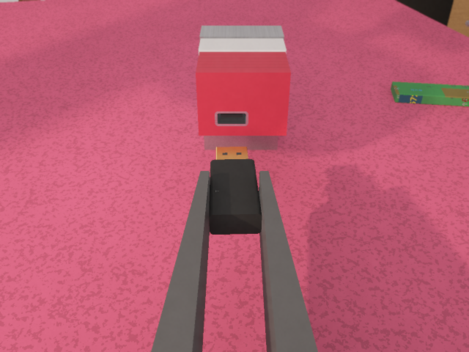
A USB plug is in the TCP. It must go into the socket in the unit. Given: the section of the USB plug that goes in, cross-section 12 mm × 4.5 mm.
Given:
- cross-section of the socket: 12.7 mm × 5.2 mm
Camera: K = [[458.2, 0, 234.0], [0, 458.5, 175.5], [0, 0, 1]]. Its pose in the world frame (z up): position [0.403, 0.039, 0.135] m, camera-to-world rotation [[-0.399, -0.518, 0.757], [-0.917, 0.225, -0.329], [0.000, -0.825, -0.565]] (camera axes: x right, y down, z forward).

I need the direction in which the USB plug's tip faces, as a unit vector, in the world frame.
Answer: [0.93, -0.37, -0.03]
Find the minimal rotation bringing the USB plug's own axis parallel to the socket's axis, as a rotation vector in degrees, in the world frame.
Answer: [-1, -2, -2]
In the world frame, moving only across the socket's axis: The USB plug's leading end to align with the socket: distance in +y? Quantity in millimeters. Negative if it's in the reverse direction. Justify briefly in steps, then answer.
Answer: Move right ≈ -0.1 mm, along [-0.40, -0.92, -0.01]
Move away from the camera ≈ 0.1 mm, along [0.01, 0.01, -1.00]
y: -0.1 × -0.92 + 0.1 × 0.01 = 0.1 mm
So: 0.1
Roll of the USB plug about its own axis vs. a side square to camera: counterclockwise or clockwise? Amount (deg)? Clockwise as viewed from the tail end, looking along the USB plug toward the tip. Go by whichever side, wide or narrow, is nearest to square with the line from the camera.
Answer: 3° clockwise
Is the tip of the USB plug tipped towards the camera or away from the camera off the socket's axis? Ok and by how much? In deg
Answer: 2° away
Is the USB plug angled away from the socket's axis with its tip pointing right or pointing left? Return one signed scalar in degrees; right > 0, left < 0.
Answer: -2
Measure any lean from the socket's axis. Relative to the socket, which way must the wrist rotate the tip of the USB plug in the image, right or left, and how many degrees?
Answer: Right, 2 degrees
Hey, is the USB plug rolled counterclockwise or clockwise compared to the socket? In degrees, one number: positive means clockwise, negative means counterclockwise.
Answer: 0
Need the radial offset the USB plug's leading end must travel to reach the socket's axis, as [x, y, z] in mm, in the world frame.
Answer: [0.0, 0.1, -0.1]
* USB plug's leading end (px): (231,151)
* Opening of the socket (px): (231,118)
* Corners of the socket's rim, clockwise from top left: (217,113), (246,113), (245,123), (217,123)
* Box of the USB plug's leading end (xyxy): [215, 146, 247, 156]
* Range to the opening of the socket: 20.3 cm
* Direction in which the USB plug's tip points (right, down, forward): [-0.03, -0.54, 0.84]
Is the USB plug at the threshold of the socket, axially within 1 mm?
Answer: No
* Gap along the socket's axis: 27.9 mm
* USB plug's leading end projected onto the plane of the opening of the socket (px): (231,118)
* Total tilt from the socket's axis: 3°
